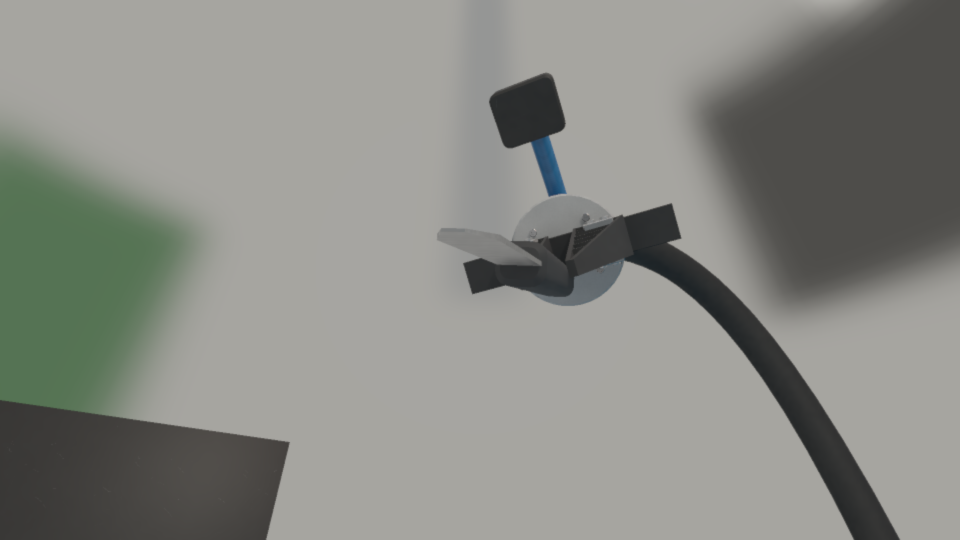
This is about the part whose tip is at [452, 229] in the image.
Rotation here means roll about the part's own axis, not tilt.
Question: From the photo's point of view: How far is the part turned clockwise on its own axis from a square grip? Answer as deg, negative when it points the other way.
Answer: 17
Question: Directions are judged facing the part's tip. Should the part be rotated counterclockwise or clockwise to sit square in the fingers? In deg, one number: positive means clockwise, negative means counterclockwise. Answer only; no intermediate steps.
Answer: -17
